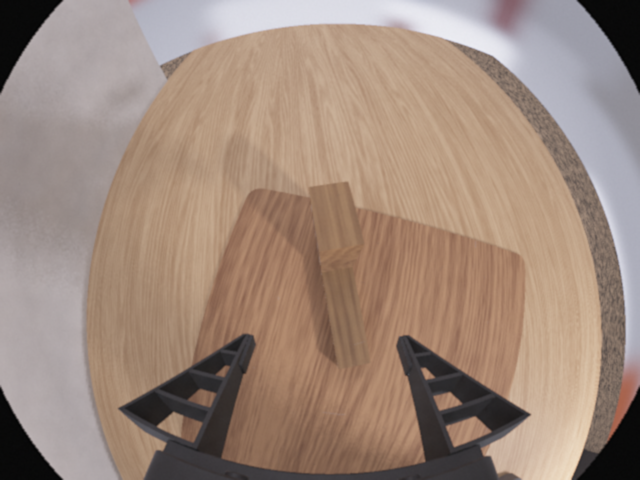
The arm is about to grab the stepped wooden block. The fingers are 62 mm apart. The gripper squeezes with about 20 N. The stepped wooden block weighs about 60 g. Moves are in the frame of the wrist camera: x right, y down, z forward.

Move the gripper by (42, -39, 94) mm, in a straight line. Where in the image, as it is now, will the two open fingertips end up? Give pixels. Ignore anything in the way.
(336, 245) and (407, 245)

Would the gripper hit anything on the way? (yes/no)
yes

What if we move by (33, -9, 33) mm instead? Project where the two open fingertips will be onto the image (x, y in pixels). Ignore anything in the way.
(327, 301) and (430, 297)

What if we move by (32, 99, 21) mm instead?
(324, 442) and (408, 435)
